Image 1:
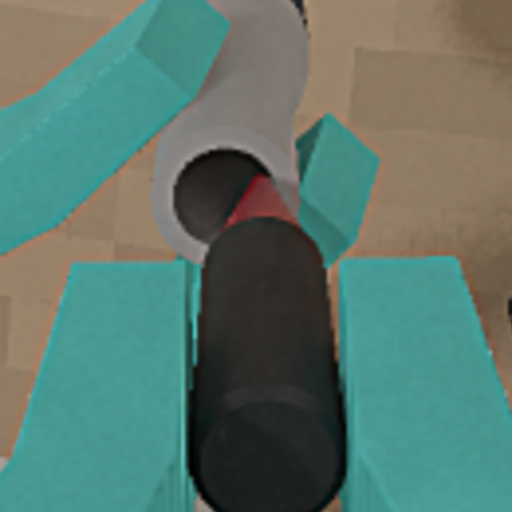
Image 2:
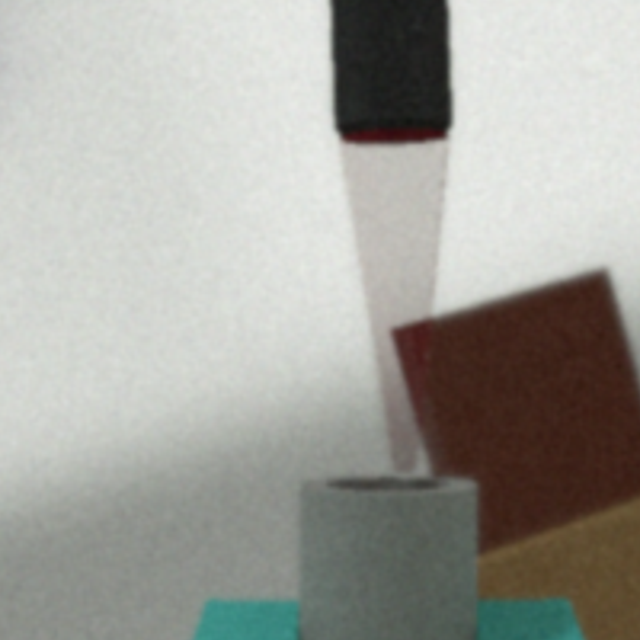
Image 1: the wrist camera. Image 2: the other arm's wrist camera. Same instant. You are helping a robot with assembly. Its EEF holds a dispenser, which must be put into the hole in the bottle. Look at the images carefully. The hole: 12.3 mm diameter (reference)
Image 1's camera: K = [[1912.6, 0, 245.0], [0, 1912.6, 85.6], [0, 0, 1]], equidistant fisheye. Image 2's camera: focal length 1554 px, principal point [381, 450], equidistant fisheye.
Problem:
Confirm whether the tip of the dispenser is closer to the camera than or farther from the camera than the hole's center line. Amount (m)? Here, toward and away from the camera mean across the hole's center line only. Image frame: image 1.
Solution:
0.0020 m closer
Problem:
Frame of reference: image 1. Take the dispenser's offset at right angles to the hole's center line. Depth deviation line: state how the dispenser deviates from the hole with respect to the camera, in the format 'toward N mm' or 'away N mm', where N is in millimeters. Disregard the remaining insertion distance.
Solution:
toward 2.0 mm
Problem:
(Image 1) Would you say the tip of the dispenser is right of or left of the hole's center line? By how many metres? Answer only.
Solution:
0.0042 m right
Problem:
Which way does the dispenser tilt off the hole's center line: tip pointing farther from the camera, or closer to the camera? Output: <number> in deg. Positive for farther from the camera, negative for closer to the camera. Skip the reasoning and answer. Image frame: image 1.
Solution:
3
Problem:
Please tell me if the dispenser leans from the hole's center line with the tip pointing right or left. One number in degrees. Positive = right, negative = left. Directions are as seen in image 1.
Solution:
0
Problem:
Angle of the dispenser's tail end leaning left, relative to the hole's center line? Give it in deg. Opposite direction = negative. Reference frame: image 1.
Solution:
0
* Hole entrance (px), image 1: [225, 198]
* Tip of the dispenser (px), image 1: [261, 184]
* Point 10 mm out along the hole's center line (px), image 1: [224, 226]
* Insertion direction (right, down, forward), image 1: [0.00, -0.26, 0.97]
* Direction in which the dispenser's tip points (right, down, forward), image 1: [0.00, -0.21, 0.98]
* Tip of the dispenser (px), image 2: [404, 470]
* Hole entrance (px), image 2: [388, 484]
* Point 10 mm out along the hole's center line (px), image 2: [388, 381]
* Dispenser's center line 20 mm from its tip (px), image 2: [398, 271]
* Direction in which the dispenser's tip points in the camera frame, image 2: [0.03, 1.00, 0.06]
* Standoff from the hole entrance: 0.0009 m
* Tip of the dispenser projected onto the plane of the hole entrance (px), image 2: [404, 479]
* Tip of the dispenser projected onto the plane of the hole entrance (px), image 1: [261, 182]
